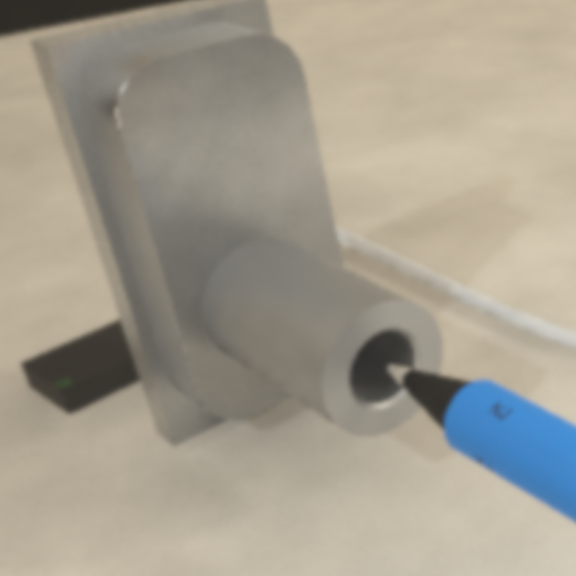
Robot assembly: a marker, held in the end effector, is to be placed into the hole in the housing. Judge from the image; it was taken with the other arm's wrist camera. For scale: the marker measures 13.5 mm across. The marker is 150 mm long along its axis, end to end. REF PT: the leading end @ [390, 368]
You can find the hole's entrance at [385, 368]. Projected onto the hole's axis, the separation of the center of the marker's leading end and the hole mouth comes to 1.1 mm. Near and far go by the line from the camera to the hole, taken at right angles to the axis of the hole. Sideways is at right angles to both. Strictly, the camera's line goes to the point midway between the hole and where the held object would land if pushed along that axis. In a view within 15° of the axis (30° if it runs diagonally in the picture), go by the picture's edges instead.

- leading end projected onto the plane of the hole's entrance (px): [387, 366]

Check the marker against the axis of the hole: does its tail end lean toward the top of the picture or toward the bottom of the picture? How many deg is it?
0°
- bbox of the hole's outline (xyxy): [352, 332, 417, 405]
